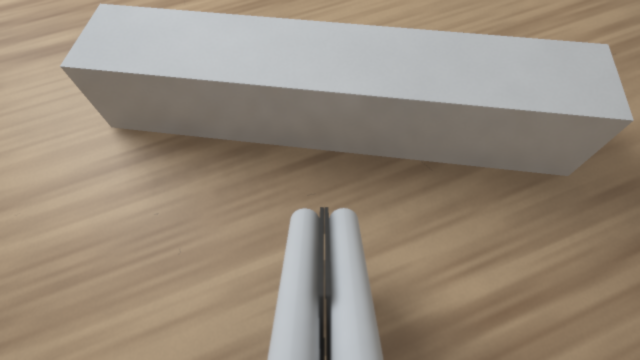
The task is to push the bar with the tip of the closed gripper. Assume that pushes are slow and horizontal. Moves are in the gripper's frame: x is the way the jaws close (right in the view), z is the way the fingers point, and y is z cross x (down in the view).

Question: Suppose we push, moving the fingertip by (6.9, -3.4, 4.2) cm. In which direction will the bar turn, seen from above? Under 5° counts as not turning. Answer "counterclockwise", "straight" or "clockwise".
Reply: counterclockwise
